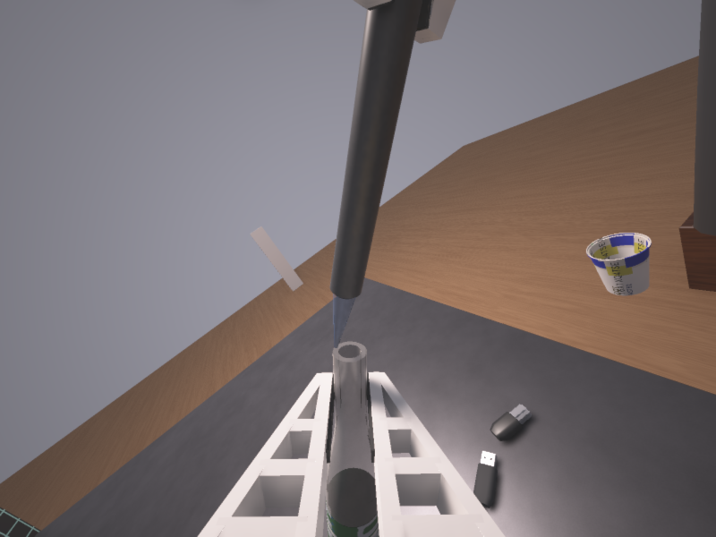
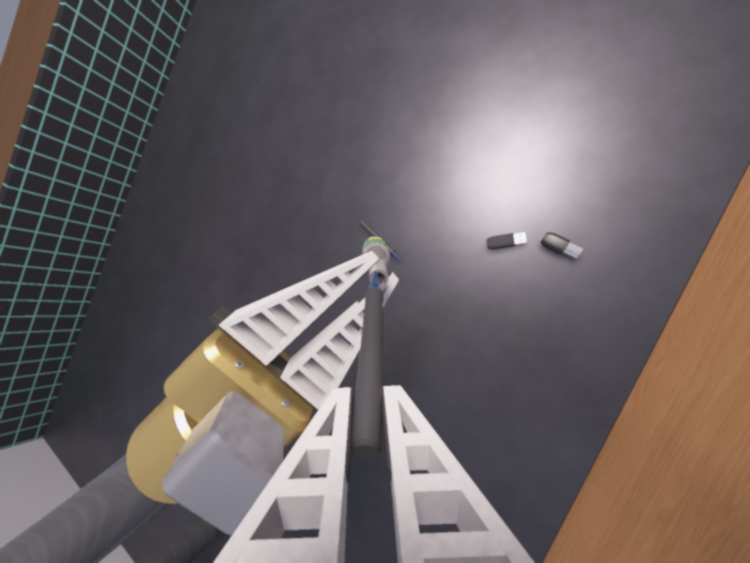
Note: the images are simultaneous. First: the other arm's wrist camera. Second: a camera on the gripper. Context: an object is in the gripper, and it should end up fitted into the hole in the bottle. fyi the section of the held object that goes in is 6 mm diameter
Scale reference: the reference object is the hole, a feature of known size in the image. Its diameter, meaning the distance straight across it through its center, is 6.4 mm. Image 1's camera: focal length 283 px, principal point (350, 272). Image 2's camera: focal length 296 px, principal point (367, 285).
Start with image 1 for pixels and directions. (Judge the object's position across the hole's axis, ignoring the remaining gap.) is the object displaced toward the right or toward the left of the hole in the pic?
toward the left
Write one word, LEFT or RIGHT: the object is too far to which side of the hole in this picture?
LEFT
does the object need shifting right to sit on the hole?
yes
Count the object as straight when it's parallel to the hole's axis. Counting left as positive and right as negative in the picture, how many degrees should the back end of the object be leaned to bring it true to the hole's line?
9°
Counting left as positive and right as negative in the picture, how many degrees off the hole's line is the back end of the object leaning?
-9°
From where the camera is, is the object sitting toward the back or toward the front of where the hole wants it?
back
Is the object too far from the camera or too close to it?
Too far from the camera, by 1 mm.
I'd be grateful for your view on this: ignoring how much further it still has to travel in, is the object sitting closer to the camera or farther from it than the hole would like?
farther
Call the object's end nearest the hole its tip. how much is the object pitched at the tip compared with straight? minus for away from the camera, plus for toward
-14°
